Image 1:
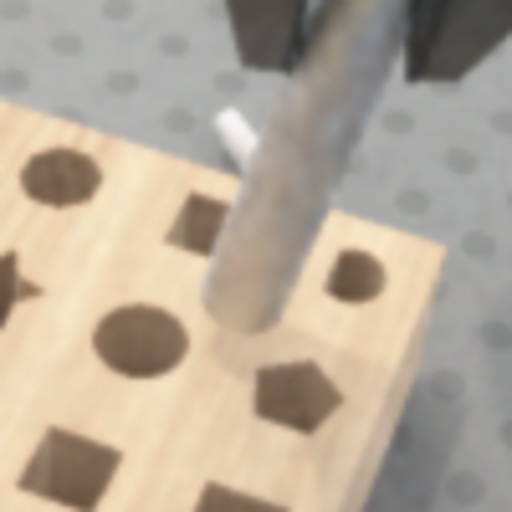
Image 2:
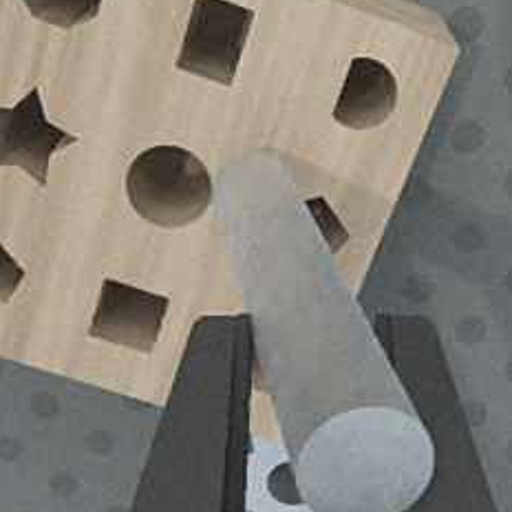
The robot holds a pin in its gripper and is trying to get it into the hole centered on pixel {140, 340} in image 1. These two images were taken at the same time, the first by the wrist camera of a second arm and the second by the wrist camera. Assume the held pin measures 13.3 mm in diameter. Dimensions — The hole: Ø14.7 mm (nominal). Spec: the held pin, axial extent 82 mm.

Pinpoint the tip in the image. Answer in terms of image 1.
(242, 298)
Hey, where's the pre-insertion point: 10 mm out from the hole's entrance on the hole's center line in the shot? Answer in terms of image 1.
(143, 298)
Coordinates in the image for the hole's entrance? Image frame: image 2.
(168, 187)
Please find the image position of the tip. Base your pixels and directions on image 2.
(252, 191)
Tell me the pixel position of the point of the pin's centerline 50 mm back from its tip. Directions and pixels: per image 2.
(306, 322)
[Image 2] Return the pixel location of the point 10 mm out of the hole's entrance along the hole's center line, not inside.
(161, 207)
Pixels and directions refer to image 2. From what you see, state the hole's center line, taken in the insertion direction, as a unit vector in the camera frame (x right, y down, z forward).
[0.00, -0.48, 0.88]
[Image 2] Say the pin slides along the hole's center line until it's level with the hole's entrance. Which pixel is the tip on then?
(255, 175)
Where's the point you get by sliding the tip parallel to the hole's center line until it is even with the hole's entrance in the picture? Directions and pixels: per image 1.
(237, 335)
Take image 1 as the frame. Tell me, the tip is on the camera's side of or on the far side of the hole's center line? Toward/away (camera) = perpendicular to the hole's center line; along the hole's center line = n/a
Far side
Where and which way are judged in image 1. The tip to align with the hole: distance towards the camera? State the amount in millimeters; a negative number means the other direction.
+2.8
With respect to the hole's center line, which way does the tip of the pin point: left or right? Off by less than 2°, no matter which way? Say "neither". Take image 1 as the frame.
Left
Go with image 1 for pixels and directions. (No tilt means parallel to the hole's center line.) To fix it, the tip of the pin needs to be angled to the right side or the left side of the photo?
It needs to be angled to the right side.
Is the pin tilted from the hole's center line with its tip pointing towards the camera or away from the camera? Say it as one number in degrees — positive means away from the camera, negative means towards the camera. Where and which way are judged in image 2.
+3
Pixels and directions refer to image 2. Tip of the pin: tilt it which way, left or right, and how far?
10° to the right
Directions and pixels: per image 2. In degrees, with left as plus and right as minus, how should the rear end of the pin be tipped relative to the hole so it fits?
+10°
